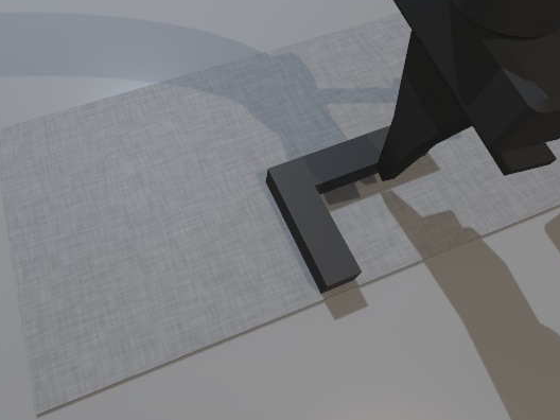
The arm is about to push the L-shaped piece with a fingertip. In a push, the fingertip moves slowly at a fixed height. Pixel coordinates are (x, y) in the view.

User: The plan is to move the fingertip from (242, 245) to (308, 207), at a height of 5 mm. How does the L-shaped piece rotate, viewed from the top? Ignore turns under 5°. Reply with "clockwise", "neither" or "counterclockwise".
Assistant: neither
